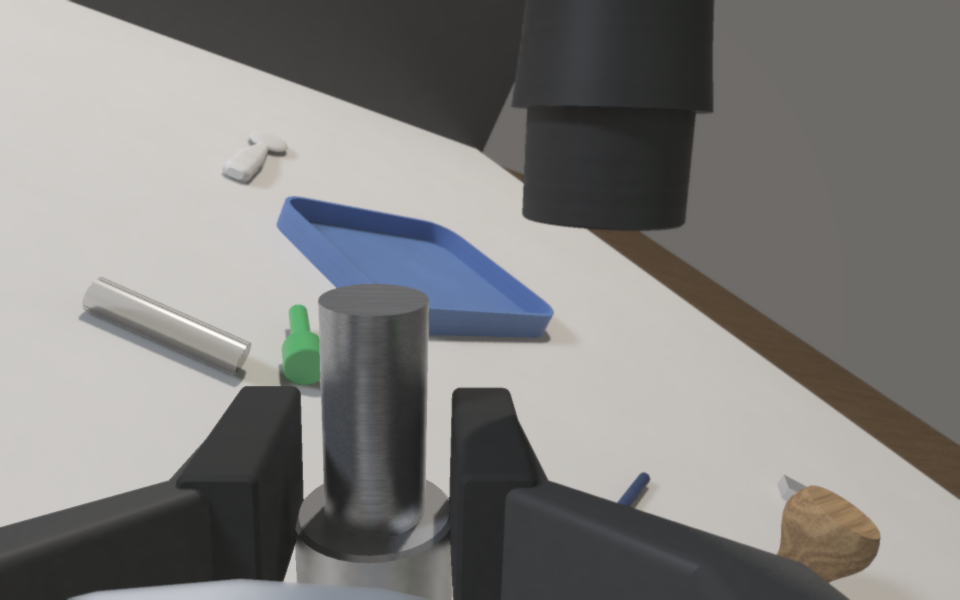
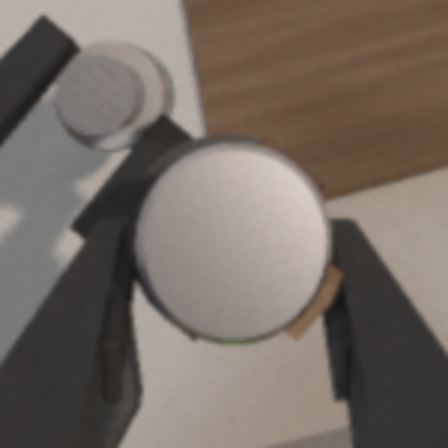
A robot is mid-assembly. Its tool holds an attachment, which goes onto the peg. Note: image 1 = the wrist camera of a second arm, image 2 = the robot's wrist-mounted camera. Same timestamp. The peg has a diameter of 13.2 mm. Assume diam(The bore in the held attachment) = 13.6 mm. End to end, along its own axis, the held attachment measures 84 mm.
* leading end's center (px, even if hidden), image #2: (207, 215)
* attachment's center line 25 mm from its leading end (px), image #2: (212, 221)
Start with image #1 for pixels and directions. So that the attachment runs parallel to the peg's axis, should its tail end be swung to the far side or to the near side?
near side
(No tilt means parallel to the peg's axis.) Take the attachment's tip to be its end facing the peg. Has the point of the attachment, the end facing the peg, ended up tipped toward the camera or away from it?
Toward the camera
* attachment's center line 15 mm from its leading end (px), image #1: (611, 84)
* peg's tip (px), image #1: (374, 298)
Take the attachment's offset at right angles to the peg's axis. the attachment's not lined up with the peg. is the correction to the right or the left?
to the left
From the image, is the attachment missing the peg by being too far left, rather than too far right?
No
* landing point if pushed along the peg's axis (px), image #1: (594, 309)
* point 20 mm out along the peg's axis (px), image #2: (81, 93)
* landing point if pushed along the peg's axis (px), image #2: (208, 210)
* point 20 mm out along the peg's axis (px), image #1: (373, 128)
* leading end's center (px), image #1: (602, 220)
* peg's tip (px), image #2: (95, 94)
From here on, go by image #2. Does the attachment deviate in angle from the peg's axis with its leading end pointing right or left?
left
